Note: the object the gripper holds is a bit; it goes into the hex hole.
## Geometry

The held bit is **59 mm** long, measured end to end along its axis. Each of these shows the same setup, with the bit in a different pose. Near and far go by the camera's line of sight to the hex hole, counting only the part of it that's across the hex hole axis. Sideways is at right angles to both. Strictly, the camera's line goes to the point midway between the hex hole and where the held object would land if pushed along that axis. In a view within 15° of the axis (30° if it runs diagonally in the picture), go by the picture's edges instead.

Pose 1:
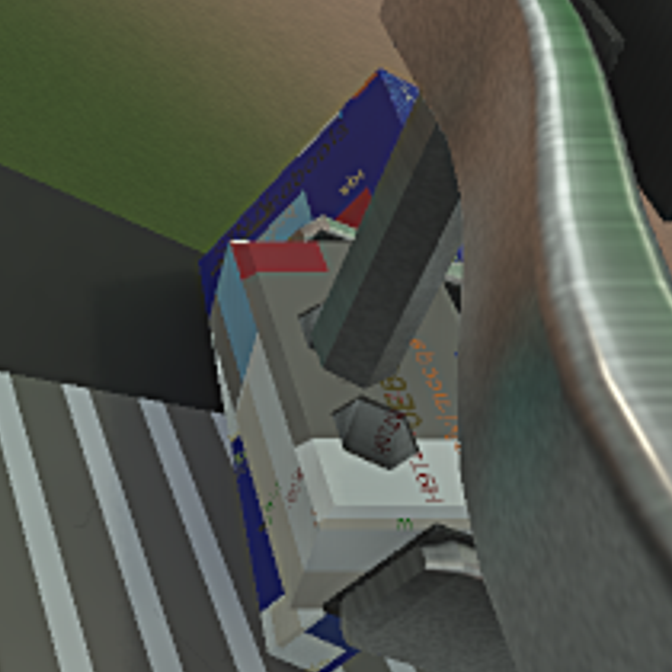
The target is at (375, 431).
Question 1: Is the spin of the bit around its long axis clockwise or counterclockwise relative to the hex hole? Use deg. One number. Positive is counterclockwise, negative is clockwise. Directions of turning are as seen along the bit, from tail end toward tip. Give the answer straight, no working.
-1
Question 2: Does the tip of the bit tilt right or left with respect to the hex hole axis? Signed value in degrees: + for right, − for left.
-4
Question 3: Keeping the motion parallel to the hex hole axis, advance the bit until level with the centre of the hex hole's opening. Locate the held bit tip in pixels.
(326, 425)
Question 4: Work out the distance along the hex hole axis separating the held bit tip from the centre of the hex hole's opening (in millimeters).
11

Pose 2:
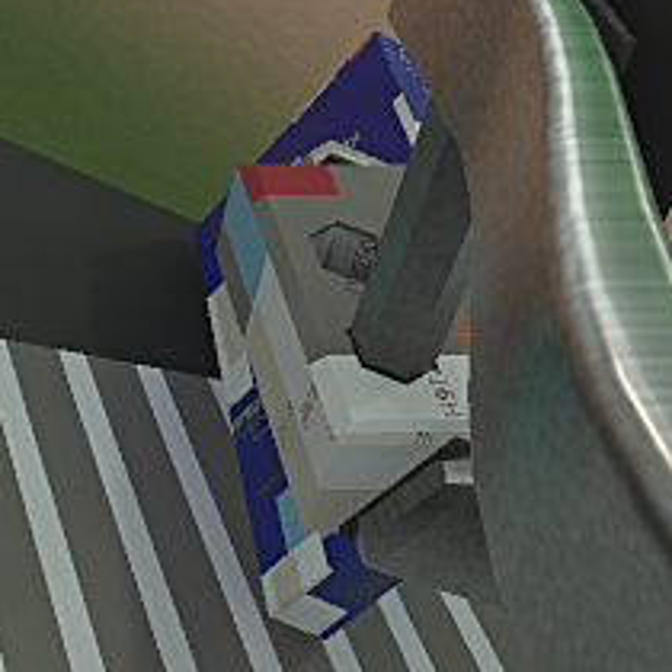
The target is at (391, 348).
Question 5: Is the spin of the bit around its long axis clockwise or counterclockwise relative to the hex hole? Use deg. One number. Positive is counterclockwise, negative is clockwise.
0
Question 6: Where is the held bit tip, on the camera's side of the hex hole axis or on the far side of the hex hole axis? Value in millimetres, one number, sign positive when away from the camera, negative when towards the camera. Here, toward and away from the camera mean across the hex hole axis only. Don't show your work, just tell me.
0
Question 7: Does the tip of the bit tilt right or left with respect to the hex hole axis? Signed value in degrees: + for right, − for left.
0
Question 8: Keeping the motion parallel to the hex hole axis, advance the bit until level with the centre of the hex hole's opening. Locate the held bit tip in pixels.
(391, 348)
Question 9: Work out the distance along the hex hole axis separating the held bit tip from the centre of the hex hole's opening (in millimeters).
0

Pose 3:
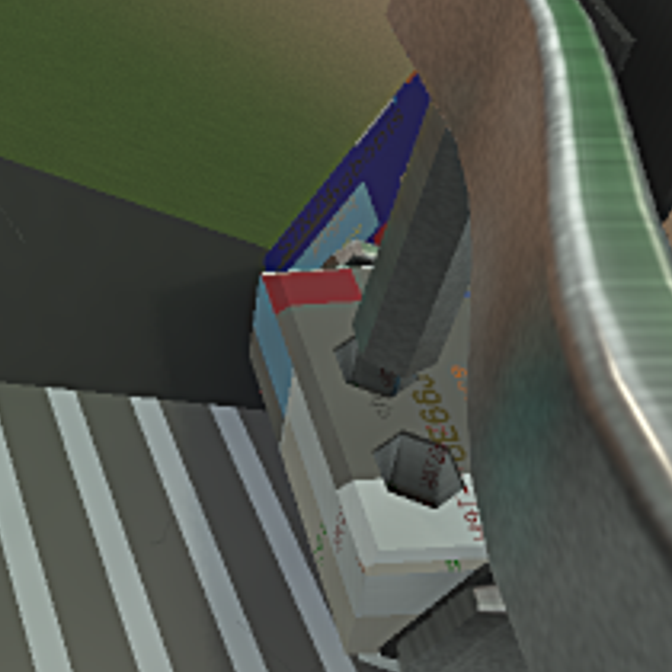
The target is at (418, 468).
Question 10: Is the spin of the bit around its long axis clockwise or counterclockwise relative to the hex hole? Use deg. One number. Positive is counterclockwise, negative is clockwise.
-6
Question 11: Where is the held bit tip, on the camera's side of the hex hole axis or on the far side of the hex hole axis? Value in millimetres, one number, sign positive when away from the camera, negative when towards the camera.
5
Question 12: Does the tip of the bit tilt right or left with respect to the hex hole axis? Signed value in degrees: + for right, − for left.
-5
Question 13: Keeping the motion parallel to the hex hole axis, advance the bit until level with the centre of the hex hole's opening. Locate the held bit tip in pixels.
(376, 412)
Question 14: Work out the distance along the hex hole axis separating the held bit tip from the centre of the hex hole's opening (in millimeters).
11

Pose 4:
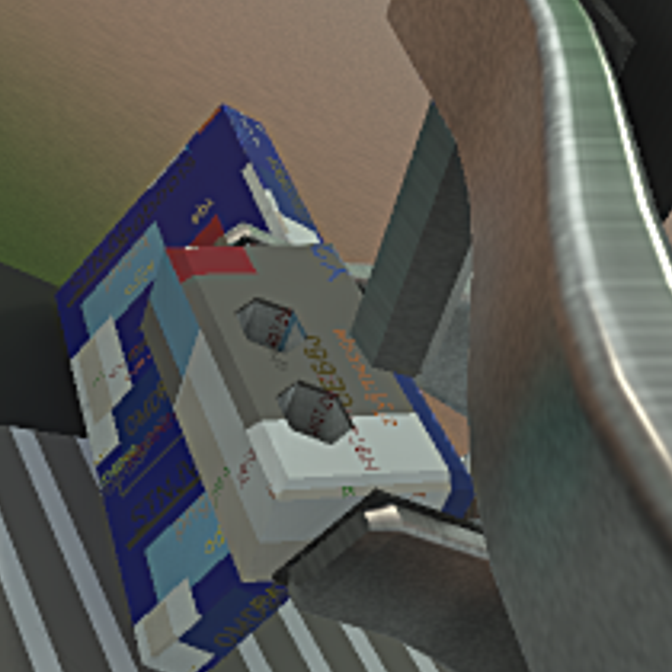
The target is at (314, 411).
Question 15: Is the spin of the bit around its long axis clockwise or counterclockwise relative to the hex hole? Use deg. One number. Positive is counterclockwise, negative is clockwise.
6
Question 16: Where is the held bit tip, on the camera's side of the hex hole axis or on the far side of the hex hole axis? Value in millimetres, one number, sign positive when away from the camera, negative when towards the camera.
-7
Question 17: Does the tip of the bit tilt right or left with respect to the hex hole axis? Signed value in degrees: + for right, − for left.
2
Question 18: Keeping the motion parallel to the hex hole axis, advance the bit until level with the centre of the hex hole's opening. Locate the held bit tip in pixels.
(333, 474)
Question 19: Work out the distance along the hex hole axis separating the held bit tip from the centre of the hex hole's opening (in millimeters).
21

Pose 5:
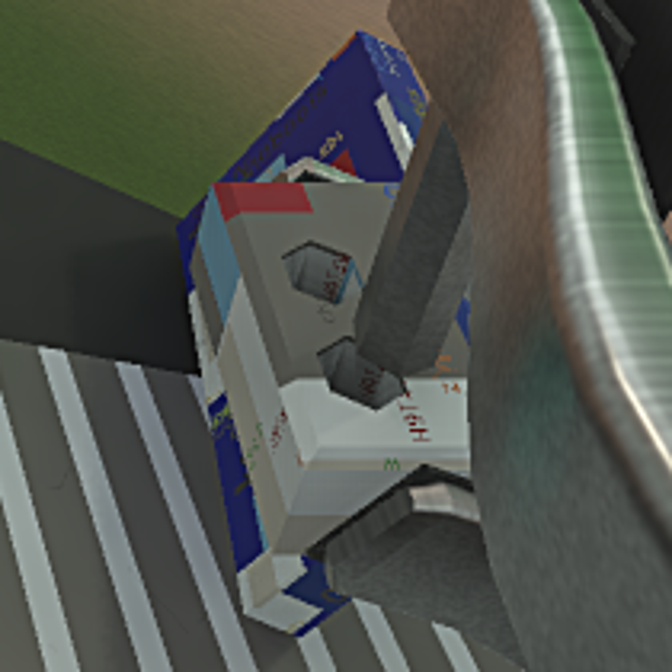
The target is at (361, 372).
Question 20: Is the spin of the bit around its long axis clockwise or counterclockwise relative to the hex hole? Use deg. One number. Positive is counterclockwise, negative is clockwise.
-12
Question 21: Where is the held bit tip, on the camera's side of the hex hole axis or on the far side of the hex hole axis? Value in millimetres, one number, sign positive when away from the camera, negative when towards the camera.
3
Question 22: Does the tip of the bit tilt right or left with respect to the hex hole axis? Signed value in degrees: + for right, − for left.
1
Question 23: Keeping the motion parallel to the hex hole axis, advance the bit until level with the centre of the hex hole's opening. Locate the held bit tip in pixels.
(387, 356)
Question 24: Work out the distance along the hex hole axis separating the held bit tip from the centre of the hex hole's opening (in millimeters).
2

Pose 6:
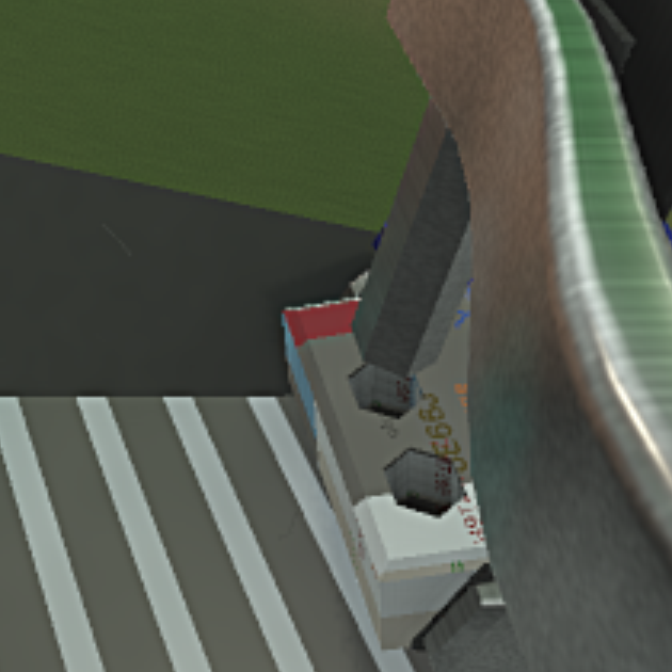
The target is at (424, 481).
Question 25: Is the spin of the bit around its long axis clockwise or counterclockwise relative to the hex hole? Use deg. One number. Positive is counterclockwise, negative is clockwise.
-2
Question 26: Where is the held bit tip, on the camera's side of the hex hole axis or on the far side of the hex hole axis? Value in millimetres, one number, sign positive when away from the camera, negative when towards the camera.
-4
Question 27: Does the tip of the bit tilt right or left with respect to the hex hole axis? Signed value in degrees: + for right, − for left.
-14
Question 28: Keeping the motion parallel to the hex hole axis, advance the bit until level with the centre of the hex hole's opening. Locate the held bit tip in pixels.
(394, 507)
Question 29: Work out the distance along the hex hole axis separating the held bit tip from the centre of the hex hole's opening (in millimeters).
30
